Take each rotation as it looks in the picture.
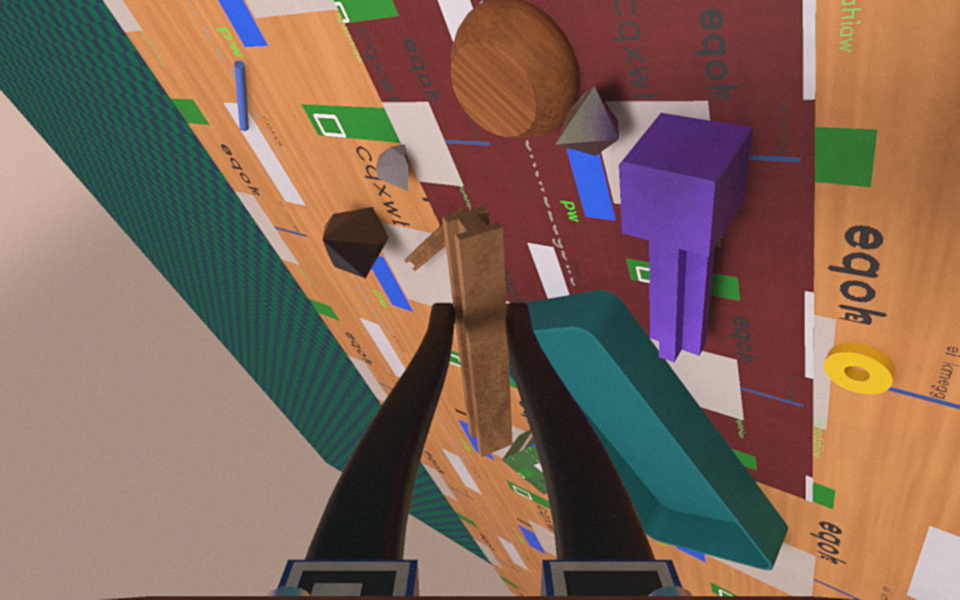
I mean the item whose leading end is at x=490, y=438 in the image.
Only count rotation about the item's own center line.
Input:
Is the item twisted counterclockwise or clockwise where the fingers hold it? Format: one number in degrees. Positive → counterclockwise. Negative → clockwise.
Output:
23.2

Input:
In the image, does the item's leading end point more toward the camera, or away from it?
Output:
Away
